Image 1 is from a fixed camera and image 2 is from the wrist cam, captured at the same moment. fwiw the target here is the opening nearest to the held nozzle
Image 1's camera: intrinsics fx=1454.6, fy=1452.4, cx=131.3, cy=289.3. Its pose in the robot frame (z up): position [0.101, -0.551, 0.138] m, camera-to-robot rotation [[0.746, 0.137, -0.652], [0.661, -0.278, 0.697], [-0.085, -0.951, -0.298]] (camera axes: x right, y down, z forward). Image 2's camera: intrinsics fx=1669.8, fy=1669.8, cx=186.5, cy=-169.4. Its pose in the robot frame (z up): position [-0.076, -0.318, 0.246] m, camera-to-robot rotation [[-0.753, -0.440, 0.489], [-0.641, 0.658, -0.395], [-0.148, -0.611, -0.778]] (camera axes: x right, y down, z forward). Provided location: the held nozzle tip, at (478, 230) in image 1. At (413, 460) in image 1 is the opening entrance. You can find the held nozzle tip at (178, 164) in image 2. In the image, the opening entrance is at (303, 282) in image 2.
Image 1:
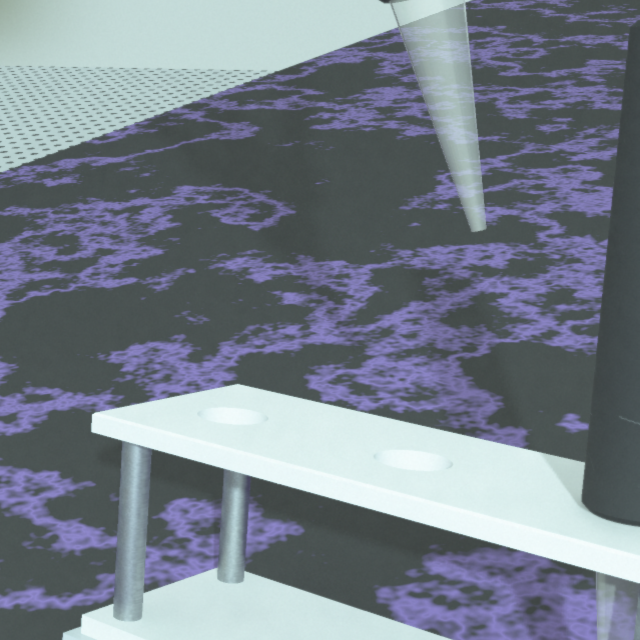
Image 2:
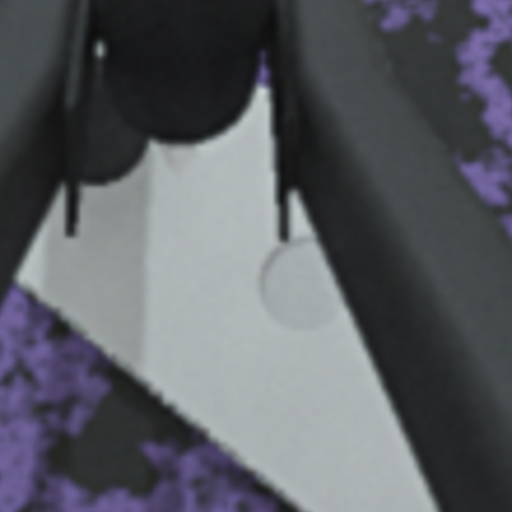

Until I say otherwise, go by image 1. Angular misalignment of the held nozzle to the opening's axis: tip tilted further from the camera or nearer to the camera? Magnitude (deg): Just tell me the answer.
1 degree nearer
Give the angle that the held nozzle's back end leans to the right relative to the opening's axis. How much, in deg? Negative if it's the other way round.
-17
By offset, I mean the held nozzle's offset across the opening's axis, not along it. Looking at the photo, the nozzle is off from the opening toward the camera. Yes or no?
Yes
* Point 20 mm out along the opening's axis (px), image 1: (424, 332)
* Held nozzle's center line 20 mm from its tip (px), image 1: (449, 96)
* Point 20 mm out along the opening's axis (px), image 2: (266, 243)
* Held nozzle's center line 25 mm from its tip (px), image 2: (180, 103)
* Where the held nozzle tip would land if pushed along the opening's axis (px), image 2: (258, 246)
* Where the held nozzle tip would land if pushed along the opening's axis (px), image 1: (457, 471)
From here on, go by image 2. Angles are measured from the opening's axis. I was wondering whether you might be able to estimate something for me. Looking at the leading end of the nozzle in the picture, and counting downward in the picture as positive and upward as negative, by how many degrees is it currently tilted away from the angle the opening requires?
-4°
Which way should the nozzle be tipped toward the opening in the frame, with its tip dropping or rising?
dropping
